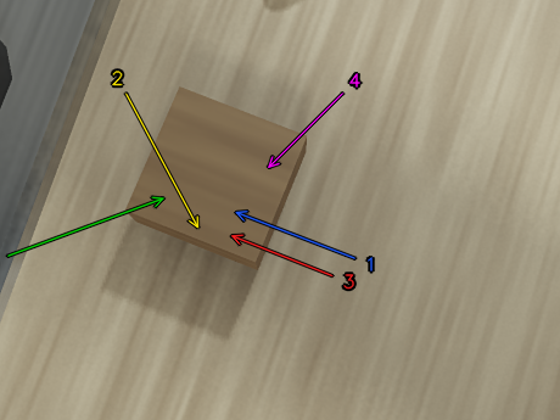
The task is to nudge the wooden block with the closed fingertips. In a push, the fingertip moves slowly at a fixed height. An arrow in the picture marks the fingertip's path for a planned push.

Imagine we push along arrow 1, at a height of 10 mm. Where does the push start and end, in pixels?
From (354, 258) to (236, 212)

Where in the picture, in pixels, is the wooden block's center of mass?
(219, 179)

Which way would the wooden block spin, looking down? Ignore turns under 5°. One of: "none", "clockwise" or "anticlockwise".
clockwise
